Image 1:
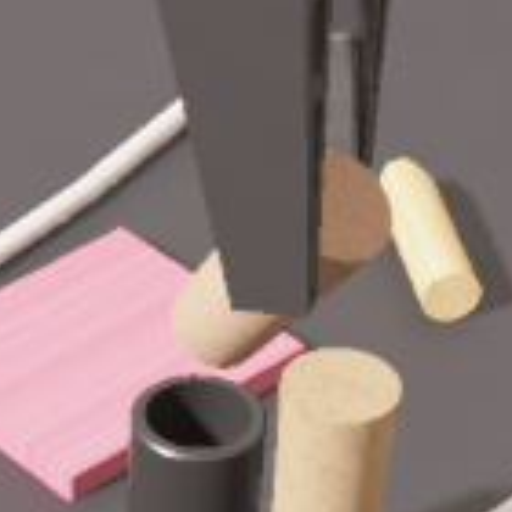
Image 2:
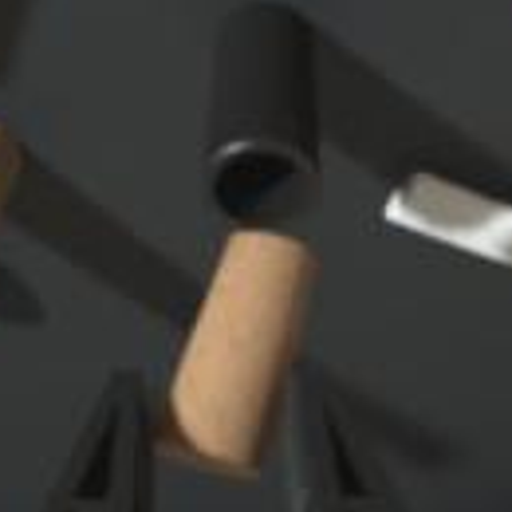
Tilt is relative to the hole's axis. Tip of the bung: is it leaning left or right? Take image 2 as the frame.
Right.
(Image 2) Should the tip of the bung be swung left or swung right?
It should be swung left.
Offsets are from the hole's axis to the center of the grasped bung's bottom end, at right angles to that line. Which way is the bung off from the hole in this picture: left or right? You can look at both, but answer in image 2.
right
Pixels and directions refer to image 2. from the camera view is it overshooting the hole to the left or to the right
to the right
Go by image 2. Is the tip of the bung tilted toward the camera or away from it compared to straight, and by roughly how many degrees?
Toward the camera, 30°
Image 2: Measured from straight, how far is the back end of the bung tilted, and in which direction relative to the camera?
30°, away from the camera
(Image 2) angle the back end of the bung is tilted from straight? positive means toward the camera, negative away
-30°
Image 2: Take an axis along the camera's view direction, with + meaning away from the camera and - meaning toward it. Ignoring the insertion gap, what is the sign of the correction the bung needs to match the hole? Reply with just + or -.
-
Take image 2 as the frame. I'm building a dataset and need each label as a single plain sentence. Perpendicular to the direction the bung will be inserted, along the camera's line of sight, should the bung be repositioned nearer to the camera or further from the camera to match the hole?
It should be repositioned nearer to the camera.
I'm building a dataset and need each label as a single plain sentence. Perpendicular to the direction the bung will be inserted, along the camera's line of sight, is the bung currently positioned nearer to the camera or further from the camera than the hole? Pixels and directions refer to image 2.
It is positioned further from the camera.
